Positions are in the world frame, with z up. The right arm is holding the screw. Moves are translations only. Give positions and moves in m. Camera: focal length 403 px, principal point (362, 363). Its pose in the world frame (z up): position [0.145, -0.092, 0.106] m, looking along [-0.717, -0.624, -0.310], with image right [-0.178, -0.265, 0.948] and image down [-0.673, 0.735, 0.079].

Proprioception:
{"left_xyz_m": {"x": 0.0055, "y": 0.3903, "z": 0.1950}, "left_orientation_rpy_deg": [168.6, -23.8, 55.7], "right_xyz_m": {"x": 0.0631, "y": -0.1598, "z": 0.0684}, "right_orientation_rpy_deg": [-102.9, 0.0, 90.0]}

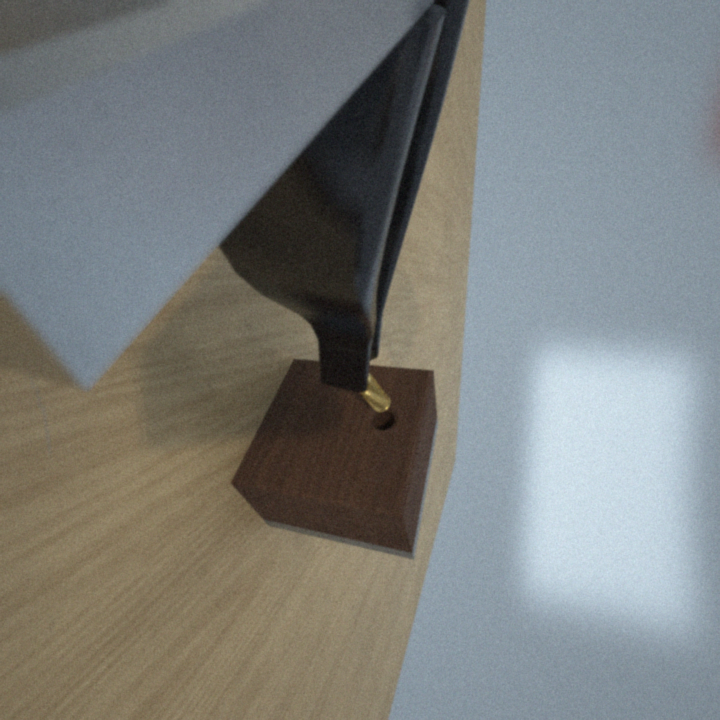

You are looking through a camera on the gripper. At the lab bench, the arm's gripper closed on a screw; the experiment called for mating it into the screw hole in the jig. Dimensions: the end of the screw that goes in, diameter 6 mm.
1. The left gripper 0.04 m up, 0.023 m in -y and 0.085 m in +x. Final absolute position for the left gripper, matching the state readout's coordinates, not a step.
{"x": 0.0905, "y": 0.3673, "z": 0.2350}
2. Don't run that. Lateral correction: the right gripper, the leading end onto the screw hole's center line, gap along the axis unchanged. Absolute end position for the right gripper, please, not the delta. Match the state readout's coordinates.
{"x": 0.0631, "y": -0.1580, "z": 0.0682}
